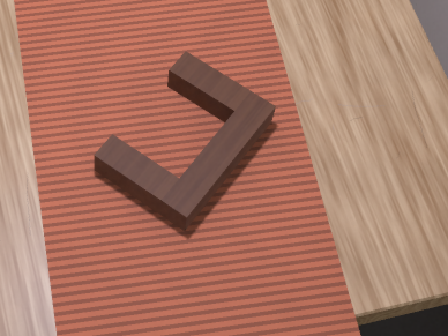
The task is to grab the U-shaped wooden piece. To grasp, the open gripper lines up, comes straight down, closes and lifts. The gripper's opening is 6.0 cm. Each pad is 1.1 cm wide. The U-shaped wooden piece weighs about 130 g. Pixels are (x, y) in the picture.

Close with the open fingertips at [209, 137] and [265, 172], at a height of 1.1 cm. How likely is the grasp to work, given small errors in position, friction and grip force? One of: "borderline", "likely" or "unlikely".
likely
